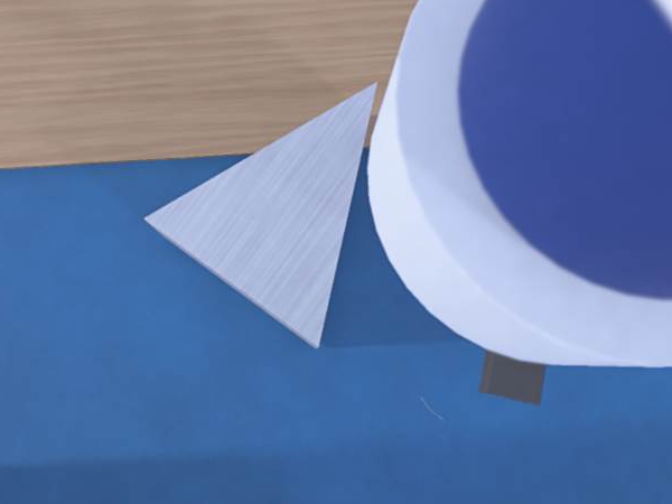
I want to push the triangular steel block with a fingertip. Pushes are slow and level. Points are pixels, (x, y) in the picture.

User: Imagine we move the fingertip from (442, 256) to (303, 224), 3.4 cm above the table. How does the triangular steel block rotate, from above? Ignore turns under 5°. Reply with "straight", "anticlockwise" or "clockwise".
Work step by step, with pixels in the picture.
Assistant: In the picture, it goes mostly left.
The center of mass is at (281, 222). Projected to the push's height, it's at (281, 216).
The push's line passes through the center of mass.
Pushing left, through the center of mass, slides it with almost no turn.
Answer: straight
